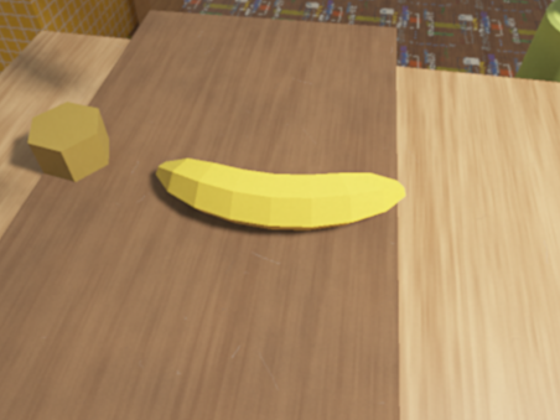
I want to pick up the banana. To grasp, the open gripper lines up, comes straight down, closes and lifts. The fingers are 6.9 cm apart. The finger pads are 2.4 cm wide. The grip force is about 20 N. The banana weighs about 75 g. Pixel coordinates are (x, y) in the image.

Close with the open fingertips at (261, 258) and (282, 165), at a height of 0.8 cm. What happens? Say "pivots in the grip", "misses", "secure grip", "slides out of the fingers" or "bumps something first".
secure grip
